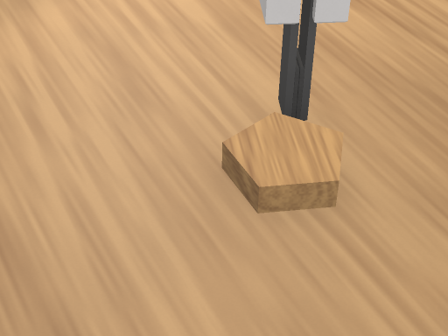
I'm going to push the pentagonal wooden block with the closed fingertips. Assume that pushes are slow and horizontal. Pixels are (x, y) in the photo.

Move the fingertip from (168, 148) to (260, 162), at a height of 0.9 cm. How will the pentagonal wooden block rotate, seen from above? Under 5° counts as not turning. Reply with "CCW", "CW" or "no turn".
no turn
